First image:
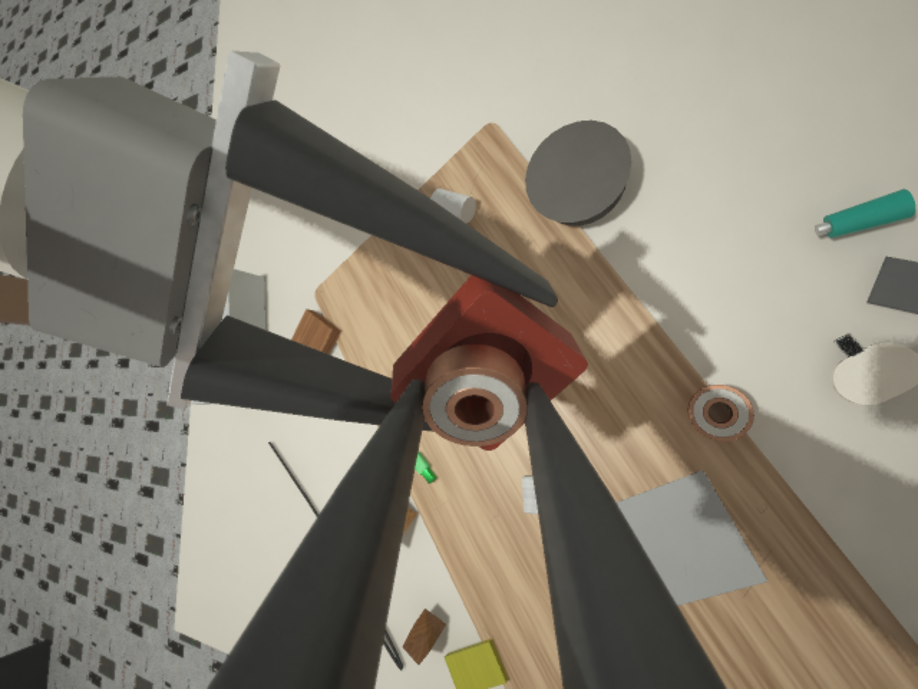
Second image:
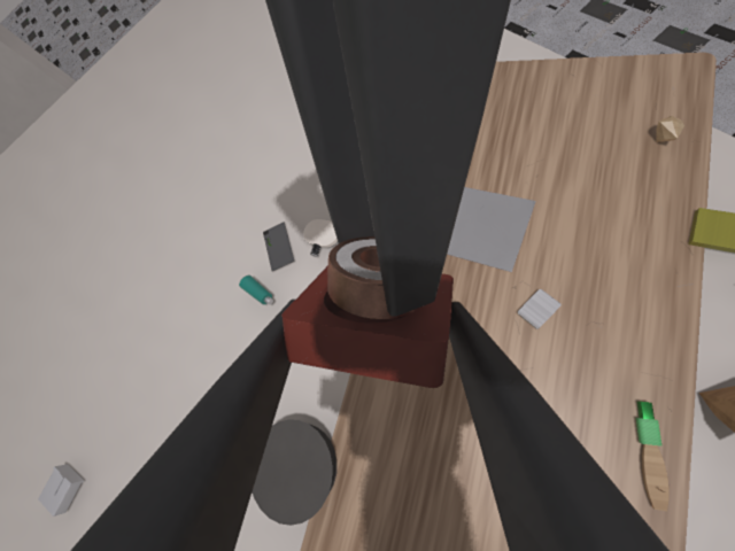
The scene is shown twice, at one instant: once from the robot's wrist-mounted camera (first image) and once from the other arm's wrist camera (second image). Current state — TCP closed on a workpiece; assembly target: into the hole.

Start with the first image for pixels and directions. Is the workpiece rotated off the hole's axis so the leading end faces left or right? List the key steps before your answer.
Leading end at [474, 385]
10 mm back along its center line: [474, 406]
If it were straight, that would be at [478, 406]
The difference has a component of 4.2 px left
At about 3.41 px/mm, that's 4.2 / 3.41 = 1.2 mm
Its tail end leans asin(1.2 / 10) = 7° that way, so its leading end points right
So: Right
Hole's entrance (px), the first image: [484, 374]
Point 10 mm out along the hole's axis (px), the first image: [489, 394]
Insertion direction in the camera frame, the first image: [-0.08, -0.55, 0.83]
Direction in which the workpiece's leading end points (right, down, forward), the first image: [0.04, -0.56, 0.82]
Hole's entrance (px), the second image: [370, 297]
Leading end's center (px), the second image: [376, 289]
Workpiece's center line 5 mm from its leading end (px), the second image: [377, 275]
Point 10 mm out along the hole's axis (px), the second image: [370, 270]
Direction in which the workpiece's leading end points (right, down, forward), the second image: [-0.07, 0.86, 0.51]
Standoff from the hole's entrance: 4.9 mm
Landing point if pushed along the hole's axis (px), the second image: [375, 302]
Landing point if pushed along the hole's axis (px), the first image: [473, 375]
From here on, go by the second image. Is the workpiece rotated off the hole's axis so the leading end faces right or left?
Left
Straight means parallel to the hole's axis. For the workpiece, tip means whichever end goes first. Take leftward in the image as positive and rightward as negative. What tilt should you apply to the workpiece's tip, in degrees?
-4°
